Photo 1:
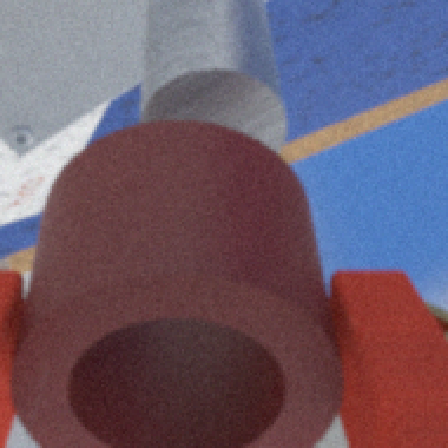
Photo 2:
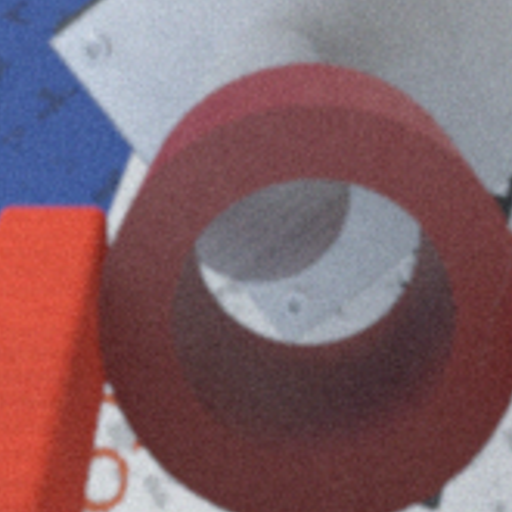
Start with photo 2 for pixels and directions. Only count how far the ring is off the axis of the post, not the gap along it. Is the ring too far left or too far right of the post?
right
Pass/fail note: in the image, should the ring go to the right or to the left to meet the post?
To the left
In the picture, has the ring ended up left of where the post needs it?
No
